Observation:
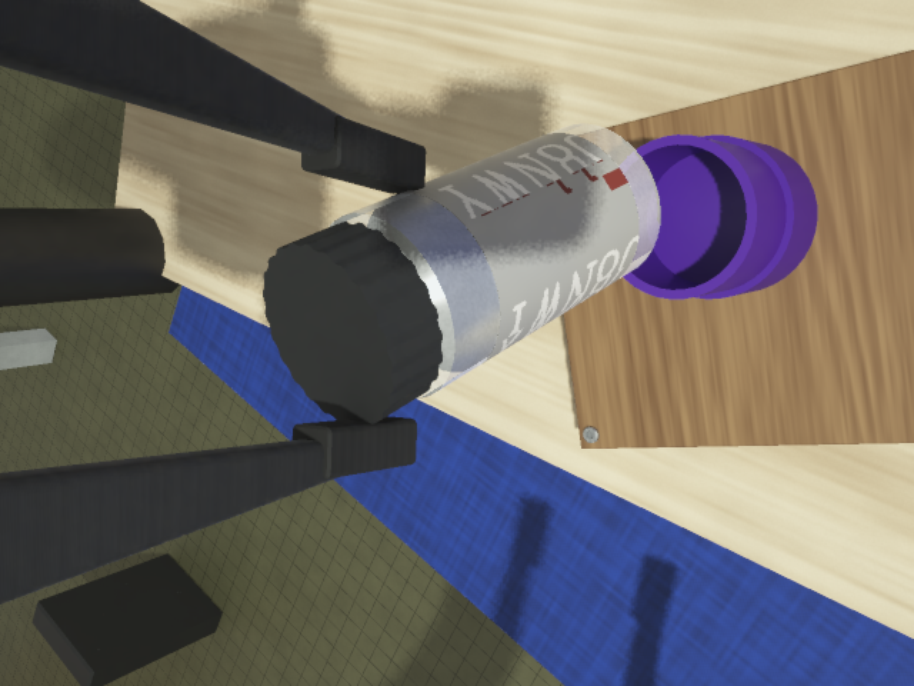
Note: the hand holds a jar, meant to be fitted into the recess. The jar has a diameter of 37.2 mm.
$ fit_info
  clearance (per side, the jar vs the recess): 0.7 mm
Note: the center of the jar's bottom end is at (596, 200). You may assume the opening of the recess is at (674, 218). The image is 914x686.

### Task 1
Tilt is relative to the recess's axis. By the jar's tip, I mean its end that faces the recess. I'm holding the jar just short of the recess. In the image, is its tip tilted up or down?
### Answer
Up
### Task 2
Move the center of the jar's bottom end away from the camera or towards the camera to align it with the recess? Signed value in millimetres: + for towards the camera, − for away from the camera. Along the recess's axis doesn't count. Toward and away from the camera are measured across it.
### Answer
5
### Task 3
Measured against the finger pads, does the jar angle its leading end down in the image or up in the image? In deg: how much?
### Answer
up, 24°
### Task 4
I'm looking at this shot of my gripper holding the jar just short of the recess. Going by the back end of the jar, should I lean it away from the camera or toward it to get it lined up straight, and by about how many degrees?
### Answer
Toward the camera, 10°
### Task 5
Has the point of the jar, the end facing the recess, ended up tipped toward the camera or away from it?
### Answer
Toward the camera
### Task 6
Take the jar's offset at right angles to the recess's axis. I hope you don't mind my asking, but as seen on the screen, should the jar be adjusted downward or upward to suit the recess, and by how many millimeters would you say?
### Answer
Downward, 4 mm
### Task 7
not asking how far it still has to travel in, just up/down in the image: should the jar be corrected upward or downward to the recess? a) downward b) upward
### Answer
a
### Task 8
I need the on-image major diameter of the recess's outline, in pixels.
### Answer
146 px
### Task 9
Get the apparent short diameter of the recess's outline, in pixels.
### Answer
136 px
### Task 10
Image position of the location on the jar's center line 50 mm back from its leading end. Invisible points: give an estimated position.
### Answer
(451, 273)
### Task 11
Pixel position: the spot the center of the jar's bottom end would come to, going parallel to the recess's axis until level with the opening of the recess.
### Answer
(658, 202)
